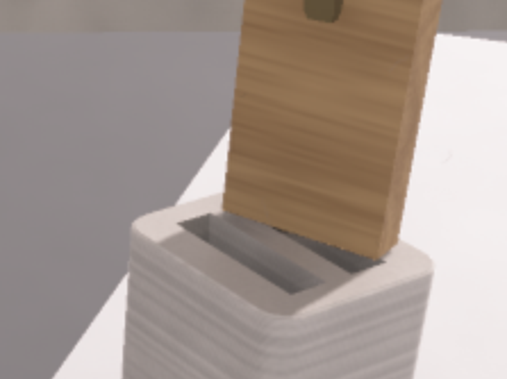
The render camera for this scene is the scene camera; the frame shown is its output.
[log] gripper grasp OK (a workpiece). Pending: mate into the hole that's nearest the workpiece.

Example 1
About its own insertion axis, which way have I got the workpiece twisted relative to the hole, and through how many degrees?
Counterclockwise, through 20 degrees.

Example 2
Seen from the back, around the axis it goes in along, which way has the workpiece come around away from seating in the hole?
Counterclockwise

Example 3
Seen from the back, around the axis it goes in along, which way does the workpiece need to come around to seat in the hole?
Clockwise
